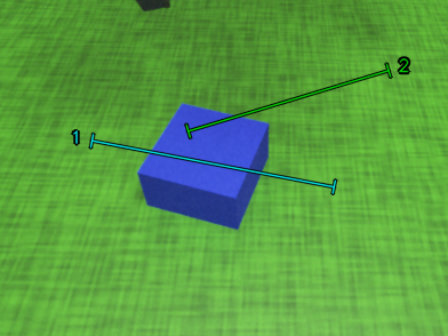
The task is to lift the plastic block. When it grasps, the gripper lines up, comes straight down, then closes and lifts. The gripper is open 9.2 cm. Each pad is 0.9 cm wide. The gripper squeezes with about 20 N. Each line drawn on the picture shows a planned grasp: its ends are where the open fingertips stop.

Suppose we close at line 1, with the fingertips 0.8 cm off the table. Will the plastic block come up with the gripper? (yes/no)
yes
